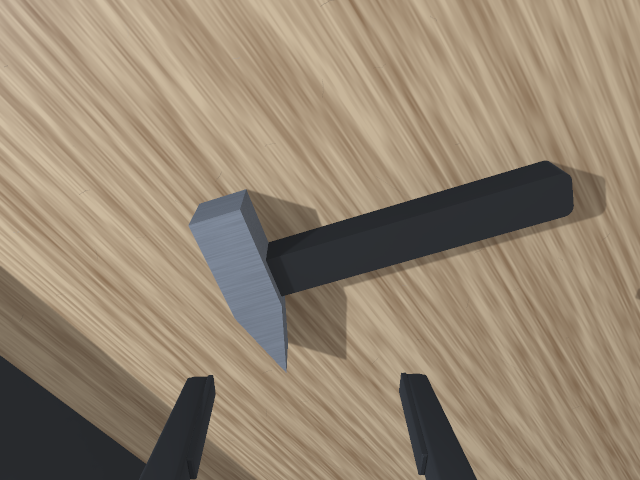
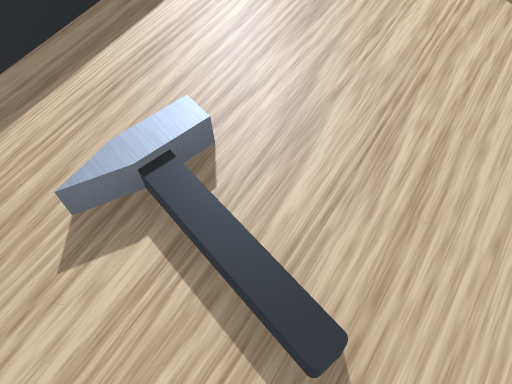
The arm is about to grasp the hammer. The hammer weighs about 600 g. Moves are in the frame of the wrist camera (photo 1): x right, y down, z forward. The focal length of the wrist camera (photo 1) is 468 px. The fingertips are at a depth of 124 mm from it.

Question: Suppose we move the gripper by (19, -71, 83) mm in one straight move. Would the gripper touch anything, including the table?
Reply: No
